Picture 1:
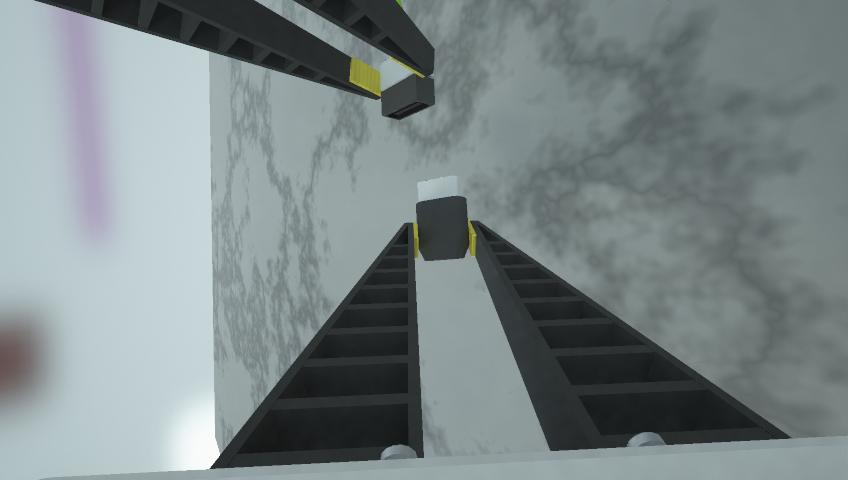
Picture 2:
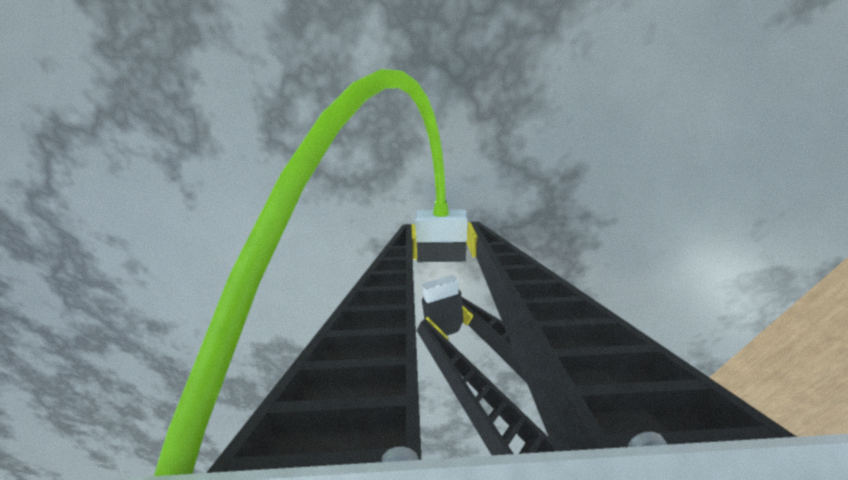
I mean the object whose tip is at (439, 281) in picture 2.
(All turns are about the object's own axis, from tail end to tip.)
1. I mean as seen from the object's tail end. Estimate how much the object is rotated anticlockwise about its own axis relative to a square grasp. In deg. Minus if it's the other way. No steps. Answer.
29
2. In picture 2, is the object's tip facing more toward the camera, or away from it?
Toward
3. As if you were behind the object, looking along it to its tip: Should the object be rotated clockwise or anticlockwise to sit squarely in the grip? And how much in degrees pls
Clockwise, 29 deg
